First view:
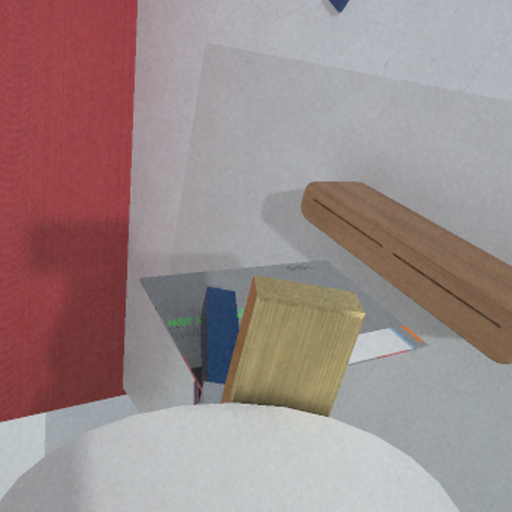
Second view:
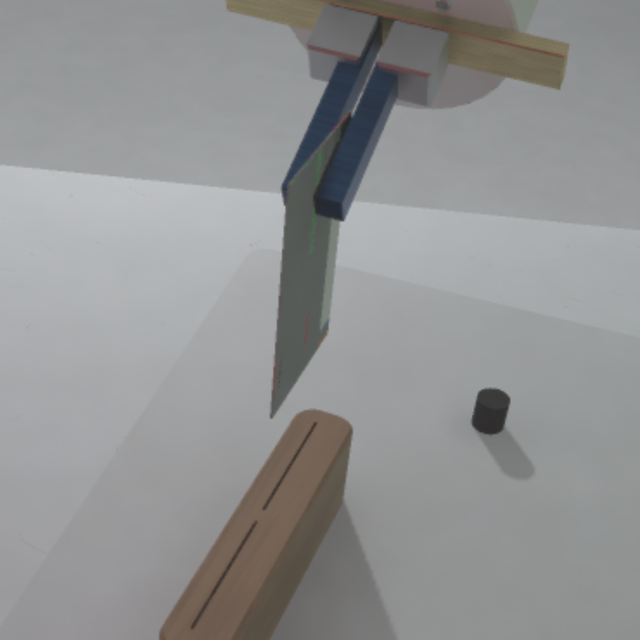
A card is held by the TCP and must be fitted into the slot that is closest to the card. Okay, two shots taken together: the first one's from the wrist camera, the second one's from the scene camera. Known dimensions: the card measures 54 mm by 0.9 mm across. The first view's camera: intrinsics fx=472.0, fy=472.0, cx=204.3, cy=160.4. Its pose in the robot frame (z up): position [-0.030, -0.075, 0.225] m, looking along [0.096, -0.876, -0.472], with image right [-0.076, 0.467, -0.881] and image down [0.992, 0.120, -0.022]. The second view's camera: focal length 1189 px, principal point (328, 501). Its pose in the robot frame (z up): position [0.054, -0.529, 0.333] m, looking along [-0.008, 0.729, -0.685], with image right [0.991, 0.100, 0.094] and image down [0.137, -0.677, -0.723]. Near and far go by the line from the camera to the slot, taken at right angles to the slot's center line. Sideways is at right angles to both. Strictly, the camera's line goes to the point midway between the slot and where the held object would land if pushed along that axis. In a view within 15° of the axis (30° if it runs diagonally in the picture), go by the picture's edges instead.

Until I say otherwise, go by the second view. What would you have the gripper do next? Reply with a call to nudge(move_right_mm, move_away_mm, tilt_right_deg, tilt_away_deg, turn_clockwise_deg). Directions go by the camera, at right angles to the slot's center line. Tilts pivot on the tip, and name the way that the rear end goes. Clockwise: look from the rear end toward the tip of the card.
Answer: nudge(-0.2, 0.0, 0, 0, 0)
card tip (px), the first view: (370, 298)
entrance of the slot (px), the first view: (440, 286)
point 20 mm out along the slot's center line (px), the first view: (409, 291)
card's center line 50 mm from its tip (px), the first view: (265, 314)
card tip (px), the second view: (300, 374)
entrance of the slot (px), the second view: (290, 464)
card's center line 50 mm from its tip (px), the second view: (311, 249)
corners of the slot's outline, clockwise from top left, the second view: (313, 423), (316, 424), (266, 508), (262, 507)
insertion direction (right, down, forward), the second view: [-0.09, 0.72, 0.68]
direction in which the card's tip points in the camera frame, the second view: [-0.09, 0.72, 0.68]
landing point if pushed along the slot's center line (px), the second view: (291, 464)
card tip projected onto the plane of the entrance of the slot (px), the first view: (440, 286)
